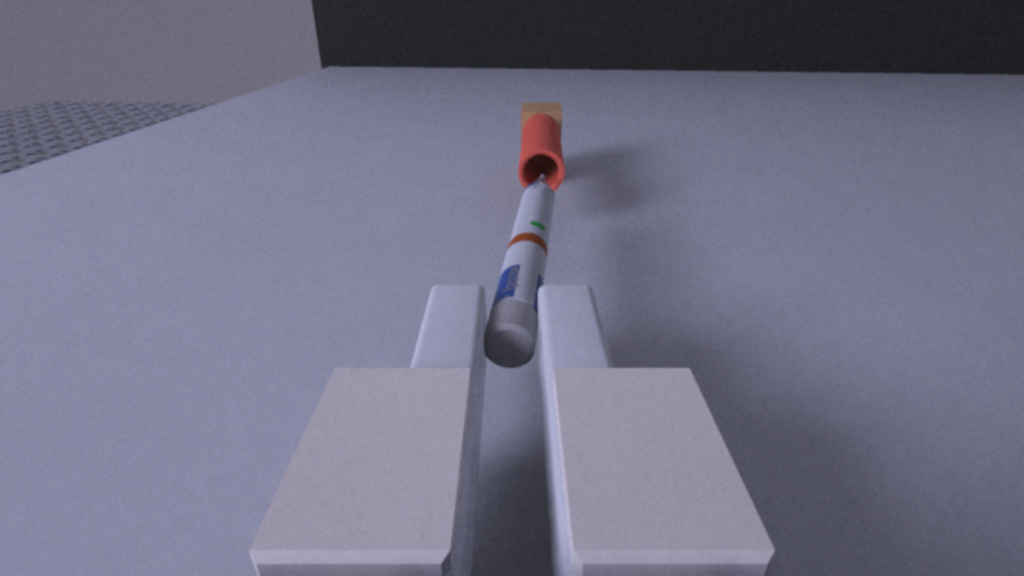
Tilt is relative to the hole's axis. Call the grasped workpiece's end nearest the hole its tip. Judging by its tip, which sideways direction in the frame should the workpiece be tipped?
Left
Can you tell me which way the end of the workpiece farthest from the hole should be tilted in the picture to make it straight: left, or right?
Right
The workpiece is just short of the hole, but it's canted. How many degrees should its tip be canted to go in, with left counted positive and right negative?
+3.7°
